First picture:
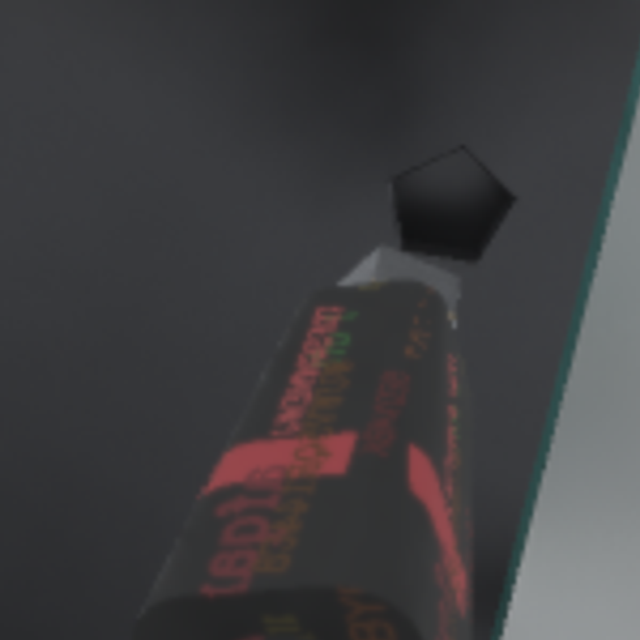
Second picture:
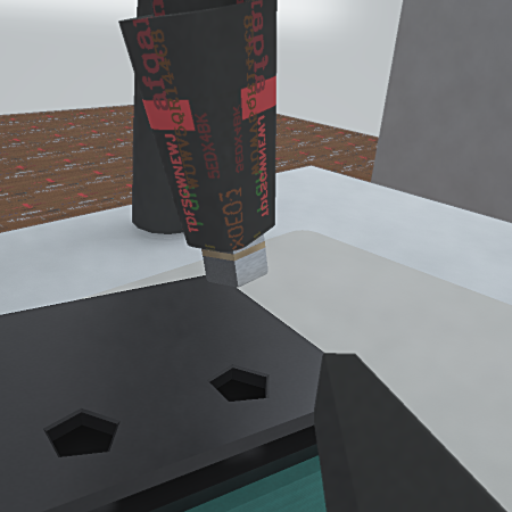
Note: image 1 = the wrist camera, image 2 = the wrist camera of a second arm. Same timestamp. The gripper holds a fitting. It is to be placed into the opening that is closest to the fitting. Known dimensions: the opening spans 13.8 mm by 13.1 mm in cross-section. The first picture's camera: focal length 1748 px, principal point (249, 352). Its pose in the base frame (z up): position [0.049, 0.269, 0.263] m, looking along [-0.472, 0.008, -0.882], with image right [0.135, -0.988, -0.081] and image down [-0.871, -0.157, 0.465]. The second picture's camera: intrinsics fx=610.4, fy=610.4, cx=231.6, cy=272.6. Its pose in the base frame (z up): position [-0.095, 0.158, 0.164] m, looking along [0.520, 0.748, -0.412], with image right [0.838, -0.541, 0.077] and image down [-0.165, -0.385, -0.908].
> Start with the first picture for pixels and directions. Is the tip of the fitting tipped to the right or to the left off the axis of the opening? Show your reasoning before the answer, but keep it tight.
Tip at (398, 301)
30 mm back along its center line: (352, 507)
If it were straight, that would be at (396, 460)
The difference has a component of 46.3 px to the left
At about 12.03 px/mm, that's 46.3 / 12.03 = 3.8 mm
Its back end leans asin(3.8 / 30) = 7° that way, so its tip points to the right
Answer: right
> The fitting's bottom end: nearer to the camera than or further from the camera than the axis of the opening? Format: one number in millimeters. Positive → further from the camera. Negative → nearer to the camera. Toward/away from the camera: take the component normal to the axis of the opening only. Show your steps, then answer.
The first picture: tip at (398, 301), opening at (449, 211)
The second picture: tip at (237, 273), opening at (241, 383)
Let g be the gap along the axis, d the offset away from the first picture's camera, and s the offset to the right in the first picture
s ≈ -5.5 mm
In the first picture it looks 8.4 mm out along the axis: 0.39 g + 0.92 d + 0.03 s = 8.4
In the second picture it looks 23.3 mm out along the axis: 0.83 g - 0.42 d - 0.38 s = 23.3
Solving: g = 24.9 mm, d = -1.3 mm
Answer: -1.3
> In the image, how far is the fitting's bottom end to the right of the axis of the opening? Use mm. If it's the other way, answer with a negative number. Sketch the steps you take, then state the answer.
Tip at (398, 301), opening at (449, 211)
Gap along the axis ≈ 25.1 mm
Pushed straight in, it lands at (399, 201)
Its miss has a component of 49.9 px to the left
Scale that way ≈ 9.12 px/mm
Offset = 49.9 / 9.12 = 5.5 mm
Answer: -5.5
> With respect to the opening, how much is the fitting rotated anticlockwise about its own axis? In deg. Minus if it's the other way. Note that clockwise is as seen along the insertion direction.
23
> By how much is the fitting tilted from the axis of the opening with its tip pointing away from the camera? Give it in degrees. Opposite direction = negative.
-10
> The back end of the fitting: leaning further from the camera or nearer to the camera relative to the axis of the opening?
further
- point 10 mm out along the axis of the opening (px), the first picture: (451, 248)
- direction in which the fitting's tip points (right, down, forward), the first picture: [0.20, -0.60, 0.77]
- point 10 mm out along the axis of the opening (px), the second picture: (244, 345)
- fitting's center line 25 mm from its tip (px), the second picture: (221, 162)
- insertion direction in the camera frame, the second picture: [-0.08, 0.91, 0.41]
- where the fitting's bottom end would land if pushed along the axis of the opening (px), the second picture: (228, 370)
